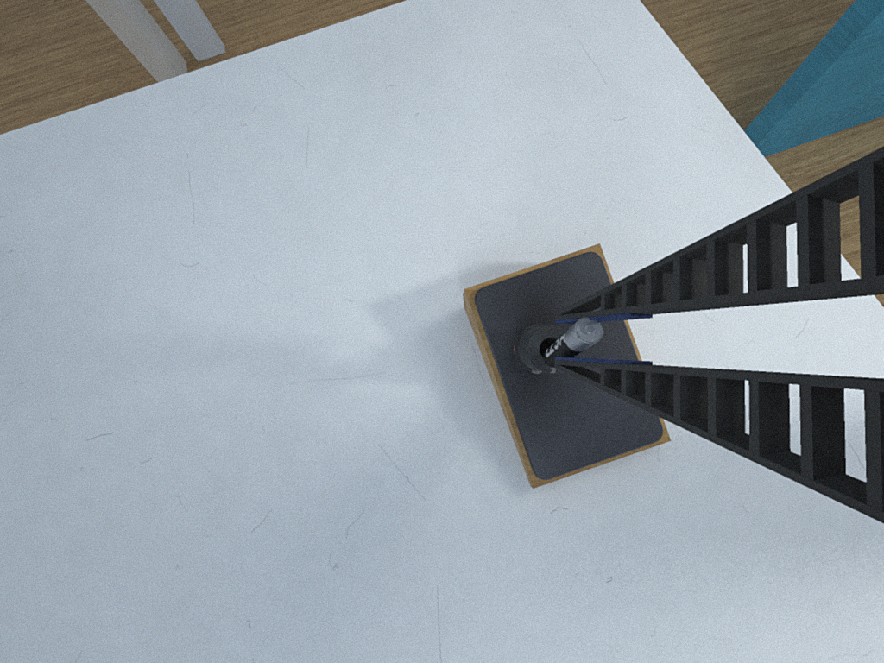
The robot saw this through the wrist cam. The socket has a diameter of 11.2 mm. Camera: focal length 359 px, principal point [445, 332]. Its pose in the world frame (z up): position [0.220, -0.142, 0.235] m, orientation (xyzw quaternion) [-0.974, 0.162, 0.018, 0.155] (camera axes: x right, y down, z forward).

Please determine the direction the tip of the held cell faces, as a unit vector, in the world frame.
[-0.10, 0.02, -1.00]

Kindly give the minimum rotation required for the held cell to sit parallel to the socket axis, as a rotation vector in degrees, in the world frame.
[14, -5, -2]

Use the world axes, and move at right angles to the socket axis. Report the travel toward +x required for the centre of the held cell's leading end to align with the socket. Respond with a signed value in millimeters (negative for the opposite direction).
+1.1

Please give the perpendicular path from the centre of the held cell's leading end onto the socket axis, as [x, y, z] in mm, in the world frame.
[1.1, 3.9, 1.1]

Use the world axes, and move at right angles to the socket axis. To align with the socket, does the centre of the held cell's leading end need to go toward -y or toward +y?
+y

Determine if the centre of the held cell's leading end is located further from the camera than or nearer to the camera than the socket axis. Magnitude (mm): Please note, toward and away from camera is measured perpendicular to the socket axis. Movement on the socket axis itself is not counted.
further, 0.5 mm

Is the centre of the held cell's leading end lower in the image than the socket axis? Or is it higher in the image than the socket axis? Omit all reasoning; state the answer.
lower

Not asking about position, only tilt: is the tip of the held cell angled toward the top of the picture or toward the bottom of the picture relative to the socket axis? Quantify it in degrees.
down, 15°

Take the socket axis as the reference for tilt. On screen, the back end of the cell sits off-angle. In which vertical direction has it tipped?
Up

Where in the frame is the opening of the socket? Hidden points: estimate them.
[550, 349]

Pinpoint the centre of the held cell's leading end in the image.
[553, 357]

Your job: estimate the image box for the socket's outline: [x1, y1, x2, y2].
[539, 337, 561, 360]

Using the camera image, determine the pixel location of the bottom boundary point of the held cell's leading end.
[554, 367]

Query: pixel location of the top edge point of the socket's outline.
[551, 337]

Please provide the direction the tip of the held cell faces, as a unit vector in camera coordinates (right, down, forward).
[-0.01, 0.30, 0.95]

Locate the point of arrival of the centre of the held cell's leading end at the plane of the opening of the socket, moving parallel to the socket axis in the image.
[551, 357]

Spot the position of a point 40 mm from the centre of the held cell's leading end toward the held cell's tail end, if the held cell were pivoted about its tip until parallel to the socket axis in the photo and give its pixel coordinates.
[585, 360]

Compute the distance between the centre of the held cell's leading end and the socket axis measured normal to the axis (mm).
4.2 mm
